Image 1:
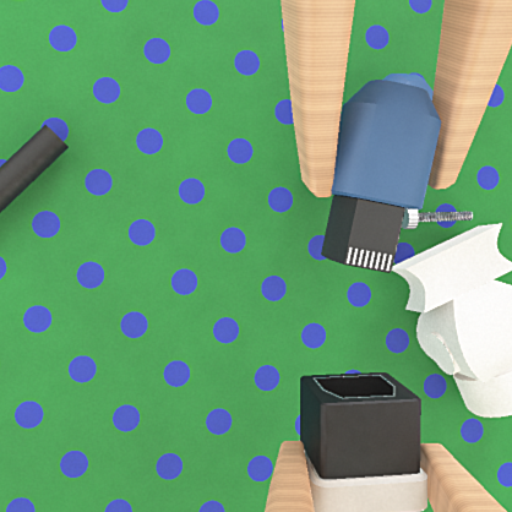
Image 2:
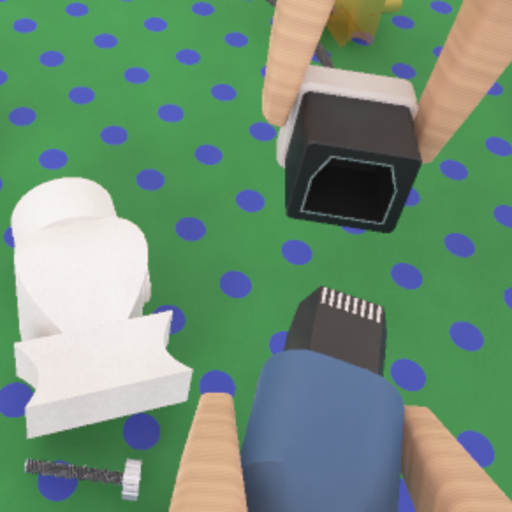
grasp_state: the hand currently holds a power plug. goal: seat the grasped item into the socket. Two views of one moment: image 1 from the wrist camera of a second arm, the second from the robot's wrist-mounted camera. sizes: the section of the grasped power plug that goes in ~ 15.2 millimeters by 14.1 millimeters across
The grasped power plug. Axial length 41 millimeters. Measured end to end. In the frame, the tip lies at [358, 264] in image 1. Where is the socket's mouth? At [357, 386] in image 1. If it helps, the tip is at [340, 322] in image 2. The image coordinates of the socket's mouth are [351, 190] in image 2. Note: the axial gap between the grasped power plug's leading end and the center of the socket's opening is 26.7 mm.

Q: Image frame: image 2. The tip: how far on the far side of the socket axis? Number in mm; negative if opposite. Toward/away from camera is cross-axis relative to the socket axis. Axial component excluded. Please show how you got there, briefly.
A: Image 2: tip at [340, 322], socket at [351, 190]
Image 1: tip at [358, 264], socket at [357, 386]
Let g be the gap along the axis, d the offset away from image 2's camera, and s the offset to the right in image 2
s ≈ -4.2 mm
In image 2 it looks 22.3 mm out along the axis: 0.69 g + 0.73 d + 0.01 s = 22.3
In image 1 it looks 27.6 mm out along the axis: 0.96 g + 0.24 d - 0.17 s = 27.6
Solving: g = 26.7 mm, d = 5.4 mm
=> 5.4
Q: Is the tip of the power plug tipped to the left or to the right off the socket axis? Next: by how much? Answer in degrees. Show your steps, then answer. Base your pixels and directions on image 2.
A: Tip at [340, 322]
30 mm back along its center line: [316, 478]
If it were straight, that would be at [354, 495]
The difference has a component of 36.1 px to the left
At about 7.21 px/mm, that's 36.1 / 7.21 = 5.0 mm
Its rear end leans asin(5.0 / 30) = 10° that way, so its tip points to the right
=> Right, 10 degrees
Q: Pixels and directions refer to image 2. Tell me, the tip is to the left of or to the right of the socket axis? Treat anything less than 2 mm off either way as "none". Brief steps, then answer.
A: Tip at [340, 322], socket at [351, 190]
Gap along the axis ≈ 26.7 mm
Pushed straight in, it lands at [331, 212]
Its miss has a component of 22.1 px to the left
Scale that way ≈ 5.25 px/mm
Offset = 22.1 / 5.25 = 4.2 mm
=> Left
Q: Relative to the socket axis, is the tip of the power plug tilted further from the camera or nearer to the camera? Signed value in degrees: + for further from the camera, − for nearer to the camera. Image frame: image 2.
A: 7
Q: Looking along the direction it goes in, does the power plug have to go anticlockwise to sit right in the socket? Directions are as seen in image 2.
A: Yes
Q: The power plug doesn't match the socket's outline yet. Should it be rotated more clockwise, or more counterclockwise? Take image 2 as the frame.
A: It should be rotated more counterclockwise.
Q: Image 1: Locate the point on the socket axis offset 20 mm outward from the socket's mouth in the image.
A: [357, 297]
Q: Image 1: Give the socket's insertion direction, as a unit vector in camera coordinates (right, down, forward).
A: [0.01, 1.00, 0.06]
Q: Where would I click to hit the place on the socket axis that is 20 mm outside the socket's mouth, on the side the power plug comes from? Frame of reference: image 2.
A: [360, 269]
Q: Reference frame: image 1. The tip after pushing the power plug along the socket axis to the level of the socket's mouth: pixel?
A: [357, 377]
